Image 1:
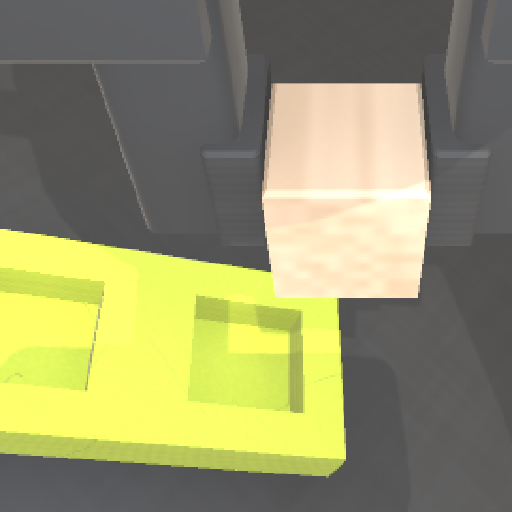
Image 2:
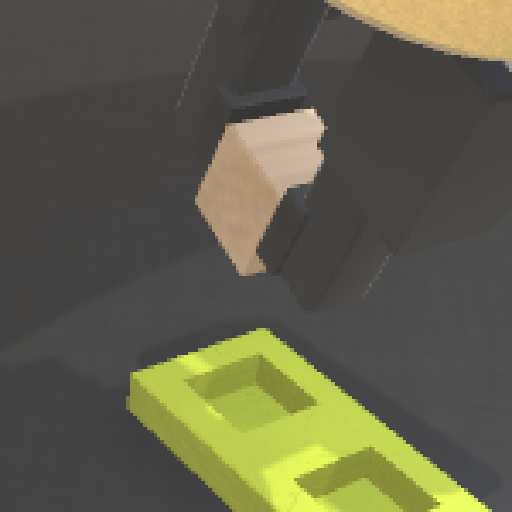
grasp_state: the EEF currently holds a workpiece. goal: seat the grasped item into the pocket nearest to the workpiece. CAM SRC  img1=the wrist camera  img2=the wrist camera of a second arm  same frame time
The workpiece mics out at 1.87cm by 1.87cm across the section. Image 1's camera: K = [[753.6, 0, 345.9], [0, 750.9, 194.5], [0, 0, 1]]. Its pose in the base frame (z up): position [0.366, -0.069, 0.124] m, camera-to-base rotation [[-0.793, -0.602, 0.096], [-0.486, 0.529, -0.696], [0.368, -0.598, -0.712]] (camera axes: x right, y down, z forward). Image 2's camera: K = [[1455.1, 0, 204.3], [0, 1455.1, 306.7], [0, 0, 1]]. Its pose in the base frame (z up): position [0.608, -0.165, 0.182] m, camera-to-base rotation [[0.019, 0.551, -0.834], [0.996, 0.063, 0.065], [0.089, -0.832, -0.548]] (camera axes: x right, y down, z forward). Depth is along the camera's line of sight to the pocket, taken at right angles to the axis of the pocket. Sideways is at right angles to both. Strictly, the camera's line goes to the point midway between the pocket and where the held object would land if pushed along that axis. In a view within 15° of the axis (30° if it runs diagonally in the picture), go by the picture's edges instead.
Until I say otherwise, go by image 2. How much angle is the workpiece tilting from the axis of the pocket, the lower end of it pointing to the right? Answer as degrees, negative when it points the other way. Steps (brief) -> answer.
Lower end at [258, 230]
20 mm back along its center line: [293, 159]
If it were straight, that would be at [270, 134]
The difference has a component of 26.3 px to the right
At about 5.59 px/mm, that's 26.3 / 5.59 = 4.7 mm
Its top leans asin(4.7 / 20) = 14° that way, so its lower end points to the left
=> -14
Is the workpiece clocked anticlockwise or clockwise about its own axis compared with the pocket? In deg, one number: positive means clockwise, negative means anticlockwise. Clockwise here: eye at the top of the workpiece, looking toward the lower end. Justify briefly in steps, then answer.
Across its lower end, its midline runs from [236, 195] to [280, 265]
Matched to the pocket, that would run from [233, 196] to [283, 264]
So it's rolled about 3° clockwise
=> 3
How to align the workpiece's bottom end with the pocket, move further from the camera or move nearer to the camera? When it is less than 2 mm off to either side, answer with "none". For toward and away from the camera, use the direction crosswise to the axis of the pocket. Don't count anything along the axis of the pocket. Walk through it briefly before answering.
Image 2: lower end at [258, 230], pocket at [251, 391]
Image 1: lower end at [346, 242], pocket at [248, 353]
Let g be the gap along the axis, d the offset away from image 2's camera, and s the offset to the right in image 2
s ≈ -2.6 mm
In image 2 it looks 30.3 mm out along the axis: 0.81 g + 0.59 d = 30.3
In image 1 it looks 3.5 mm across the axis (right is positive): 0.97 d - 0.25 s = 3.5
Solving: g = 35.3 mm, d = 2.9 mm
=> Nearer
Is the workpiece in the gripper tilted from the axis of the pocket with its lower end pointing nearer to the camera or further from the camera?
Further
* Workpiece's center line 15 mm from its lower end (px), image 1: [346, 172]
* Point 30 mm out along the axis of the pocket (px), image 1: [306, 259]
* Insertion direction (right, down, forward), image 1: [-0.37, 0.60, 0.71]
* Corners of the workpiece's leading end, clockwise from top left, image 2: [197, 204], [273, 187], [318, 255], [242, 275]
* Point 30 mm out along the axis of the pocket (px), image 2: [267, 264]
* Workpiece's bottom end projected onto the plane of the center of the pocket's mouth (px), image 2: [239, 381]
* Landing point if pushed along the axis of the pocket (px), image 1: [270, 355]
